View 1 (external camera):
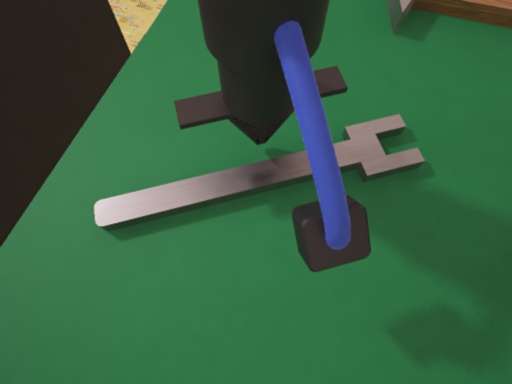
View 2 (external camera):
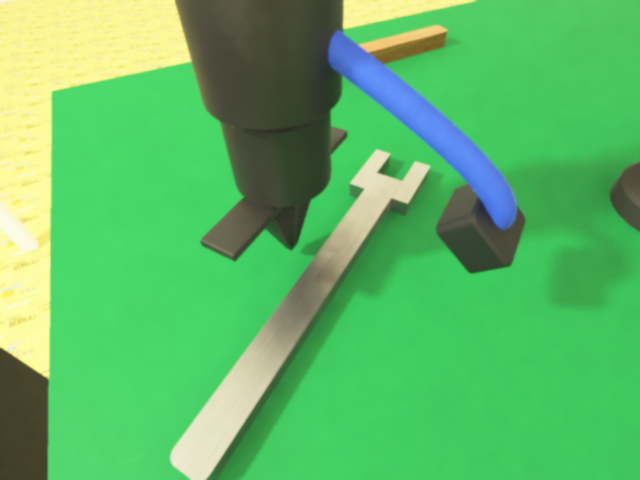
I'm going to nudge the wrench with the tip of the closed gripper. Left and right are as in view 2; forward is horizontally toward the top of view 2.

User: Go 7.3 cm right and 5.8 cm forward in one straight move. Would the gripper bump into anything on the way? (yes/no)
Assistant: yes
